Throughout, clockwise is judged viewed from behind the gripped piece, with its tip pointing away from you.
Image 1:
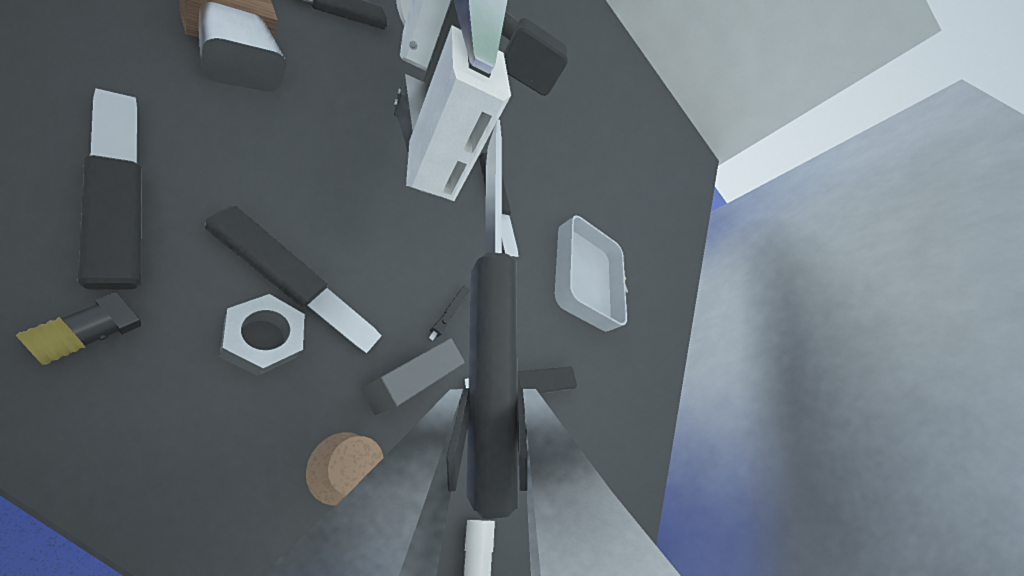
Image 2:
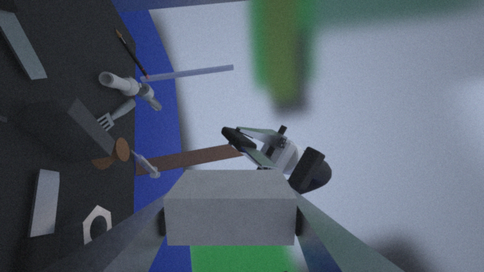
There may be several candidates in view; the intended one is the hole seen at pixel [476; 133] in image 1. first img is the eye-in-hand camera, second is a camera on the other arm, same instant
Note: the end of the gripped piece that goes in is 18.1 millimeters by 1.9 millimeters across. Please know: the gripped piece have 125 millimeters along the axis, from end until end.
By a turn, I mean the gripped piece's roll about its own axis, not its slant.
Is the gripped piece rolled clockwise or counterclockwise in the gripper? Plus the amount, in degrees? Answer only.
14 degrees clockwise

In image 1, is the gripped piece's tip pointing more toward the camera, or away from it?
Away
